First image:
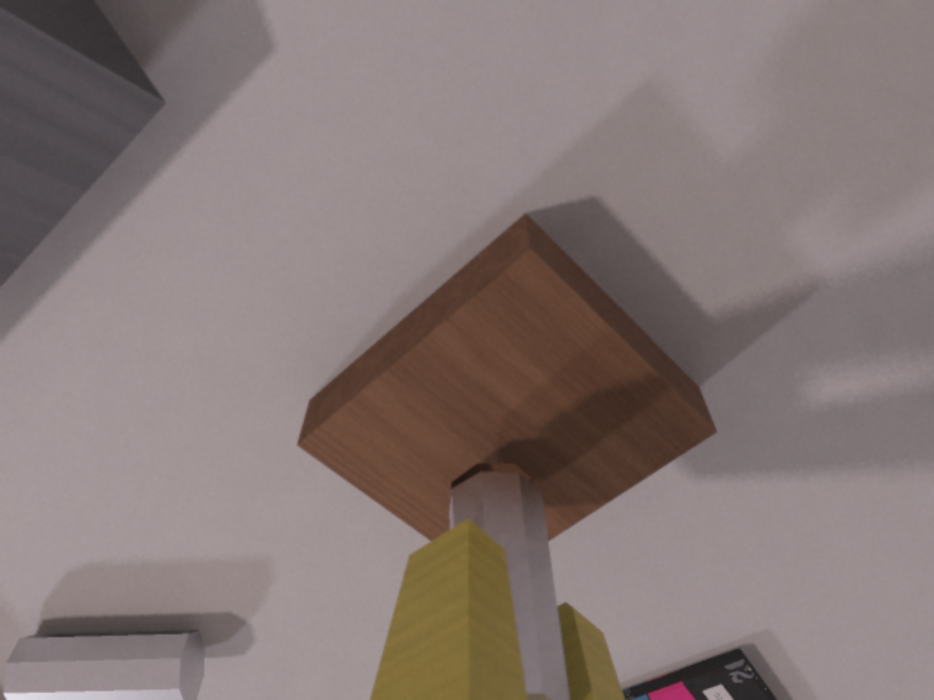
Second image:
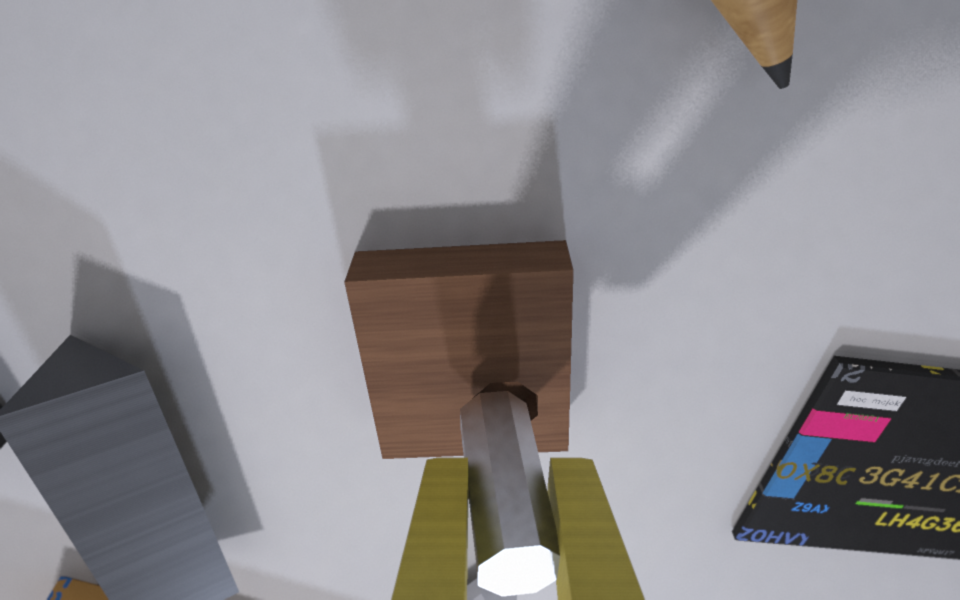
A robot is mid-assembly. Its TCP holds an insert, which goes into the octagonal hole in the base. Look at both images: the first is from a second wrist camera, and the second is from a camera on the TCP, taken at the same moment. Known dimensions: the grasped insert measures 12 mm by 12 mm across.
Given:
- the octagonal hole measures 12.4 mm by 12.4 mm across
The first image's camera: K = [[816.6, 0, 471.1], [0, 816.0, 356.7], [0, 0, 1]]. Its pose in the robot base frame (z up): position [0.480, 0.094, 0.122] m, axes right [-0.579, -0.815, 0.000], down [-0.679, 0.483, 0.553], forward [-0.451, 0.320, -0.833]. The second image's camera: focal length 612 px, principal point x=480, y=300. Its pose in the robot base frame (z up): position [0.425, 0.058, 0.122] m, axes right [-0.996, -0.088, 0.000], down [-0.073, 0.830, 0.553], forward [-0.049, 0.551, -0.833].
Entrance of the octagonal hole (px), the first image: x=494, y=496
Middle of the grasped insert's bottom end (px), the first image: x=495, y=502
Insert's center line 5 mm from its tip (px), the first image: x=497, y=531
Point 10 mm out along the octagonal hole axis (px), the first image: x=496, y=549
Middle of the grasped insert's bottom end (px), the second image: x=493, y=415
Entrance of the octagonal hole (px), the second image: x=505, y=406
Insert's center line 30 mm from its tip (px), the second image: x=520, y=571
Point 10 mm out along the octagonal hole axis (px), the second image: x=507, y=446
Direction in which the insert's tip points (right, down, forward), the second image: [-0.11, -0.59, 0.80]
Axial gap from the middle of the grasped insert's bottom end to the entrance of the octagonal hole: 4.5 mm
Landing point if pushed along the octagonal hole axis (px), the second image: x=492, y=398
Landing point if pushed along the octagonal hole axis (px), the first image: x=494, y=479
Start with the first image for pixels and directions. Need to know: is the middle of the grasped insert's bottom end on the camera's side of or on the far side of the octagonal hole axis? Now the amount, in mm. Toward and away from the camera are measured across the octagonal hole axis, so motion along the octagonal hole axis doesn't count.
Camera's side, 3.2 mm
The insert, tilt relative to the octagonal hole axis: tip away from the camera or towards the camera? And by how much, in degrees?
Towards, 7°
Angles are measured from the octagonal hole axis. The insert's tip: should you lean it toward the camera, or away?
away
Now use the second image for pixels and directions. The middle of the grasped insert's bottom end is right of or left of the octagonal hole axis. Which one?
Left
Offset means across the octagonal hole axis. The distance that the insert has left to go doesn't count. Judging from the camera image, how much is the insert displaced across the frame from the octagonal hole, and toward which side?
2.3 mm toward the left
